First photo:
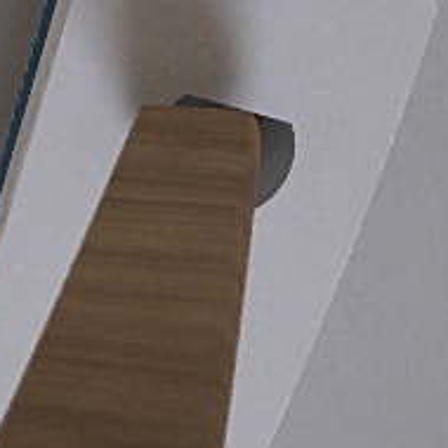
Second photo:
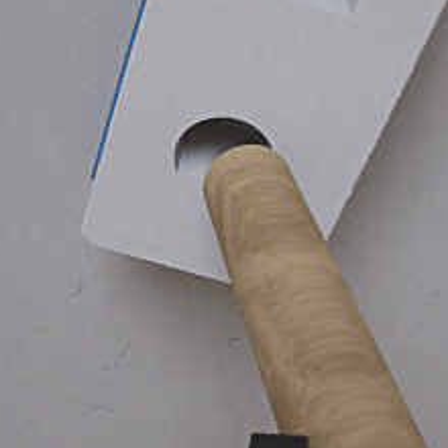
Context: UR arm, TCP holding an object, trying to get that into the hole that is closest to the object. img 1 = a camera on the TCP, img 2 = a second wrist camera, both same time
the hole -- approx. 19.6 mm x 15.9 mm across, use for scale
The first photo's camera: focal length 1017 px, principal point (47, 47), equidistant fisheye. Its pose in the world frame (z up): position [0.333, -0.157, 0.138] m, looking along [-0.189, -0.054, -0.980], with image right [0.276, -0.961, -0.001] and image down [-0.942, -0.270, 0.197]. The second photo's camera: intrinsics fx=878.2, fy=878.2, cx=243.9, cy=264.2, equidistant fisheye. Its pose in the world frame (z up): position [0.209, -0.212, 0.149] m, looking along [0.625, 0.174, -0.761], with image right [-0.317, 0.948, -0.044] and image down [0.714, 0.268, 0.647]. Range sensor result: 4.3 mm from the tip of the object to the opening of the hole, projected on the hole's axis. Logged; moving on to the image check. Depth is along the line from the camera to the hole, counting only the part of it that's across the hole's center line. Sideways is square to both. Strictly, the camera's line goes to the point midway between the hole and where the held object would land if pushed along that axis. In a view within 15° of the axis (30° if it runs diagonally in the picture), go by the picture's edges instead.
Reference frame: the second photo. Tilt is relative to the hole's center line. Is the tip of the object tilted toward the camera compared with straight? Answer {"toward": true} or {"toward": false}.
{"toward": false}
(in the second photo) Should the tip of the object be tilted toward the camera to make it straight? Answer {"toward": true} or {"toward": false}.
{"toward": true}
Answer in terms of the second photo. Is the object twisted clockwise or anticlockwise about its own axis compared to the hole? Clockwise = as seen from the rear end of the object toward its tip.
anticlockwise
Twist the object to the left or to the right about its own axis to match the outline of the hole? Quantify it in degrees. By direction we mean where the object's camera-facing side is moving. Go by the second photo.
right, 16.0°
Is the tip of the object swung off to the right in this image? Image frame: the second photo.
No.
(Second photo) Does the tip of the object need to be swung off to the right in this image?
Yes.
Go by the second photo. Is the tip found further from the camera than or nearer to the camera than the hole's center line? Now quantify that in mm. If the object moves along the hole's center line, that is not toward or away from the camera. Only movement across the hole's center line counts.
further, 2.3 mm
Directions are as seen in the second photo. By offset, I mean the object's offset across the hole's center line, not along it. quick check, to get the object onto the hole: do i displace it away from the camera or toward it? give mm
toward the camera, 2.3 mm
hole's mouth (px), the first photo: (225, 150)
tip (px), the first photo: (195, 142)
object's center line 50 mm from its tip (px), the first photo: (136, 362)
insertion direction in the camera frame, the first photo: [0.00, -0.20, 0.98]
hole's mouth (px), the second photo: (223, 160)
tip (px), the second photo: (247, 184)
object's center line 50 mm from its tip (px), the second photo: (315, 351)
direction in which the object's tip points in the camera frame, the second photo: [-0.19, -0.56, 0.81]
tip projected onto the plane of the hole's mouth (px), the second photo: (248, 172)
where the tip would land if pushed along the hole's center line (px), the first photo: (190, 133)
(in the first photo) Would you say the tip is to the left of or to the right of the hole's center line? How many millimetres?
left, 3.0 mm
